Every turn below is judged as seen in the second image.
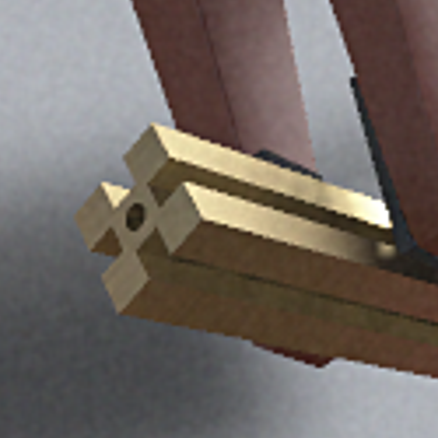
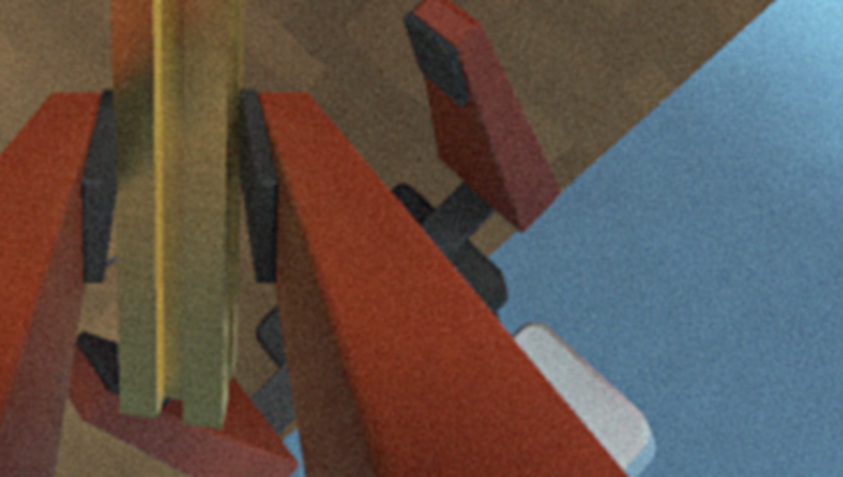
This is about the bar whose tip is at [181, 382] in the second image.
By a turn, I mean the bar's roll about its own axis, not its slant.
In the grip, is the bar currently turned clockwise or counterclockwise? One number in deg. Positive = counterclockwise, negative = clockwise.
-12

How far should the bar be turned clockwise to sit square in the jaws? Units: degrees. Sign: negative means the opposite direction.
-12
